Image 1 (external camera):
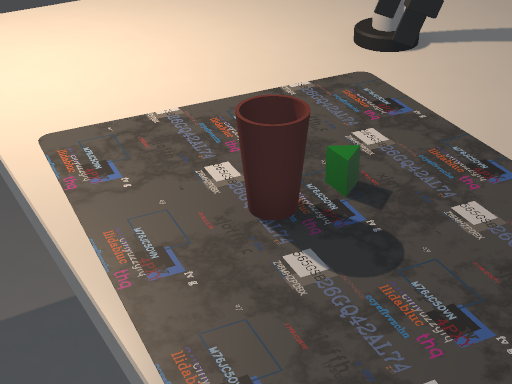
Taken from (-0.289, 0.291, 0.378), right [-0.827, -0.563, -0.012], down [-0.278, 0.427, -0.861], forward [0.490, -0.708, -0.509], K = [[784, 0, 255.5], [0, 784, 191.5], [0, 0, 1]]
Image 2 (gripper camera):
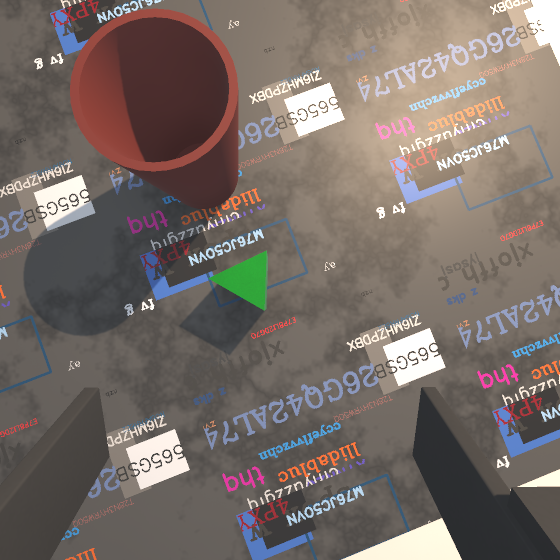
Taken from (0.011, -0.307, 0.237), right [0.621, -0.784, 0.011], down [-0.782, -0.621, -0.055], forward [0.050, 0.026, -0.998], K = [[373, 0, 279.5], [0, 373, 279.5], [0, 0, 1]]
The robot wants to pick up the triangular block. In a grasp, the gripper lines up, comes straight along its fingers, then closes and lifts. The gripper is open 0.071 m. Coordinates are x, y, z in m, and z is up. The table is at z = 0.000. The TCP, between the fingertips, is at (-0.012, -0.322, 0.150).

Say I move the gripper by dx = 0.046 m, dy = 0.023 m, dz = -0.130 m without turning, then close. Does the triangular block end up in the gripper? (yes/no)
no

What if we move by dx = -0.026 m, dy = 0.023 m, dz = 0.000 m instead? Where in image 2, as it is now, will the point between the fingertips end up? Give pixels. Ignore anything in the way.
(111, 449)

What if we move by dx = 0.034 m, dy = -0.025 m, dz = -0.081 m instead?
(359, 337)

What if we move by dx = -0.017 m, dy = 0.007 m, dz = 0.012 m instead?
(180, 486)

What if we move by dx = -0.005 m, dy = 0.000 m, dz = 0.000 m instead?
(248, 437)
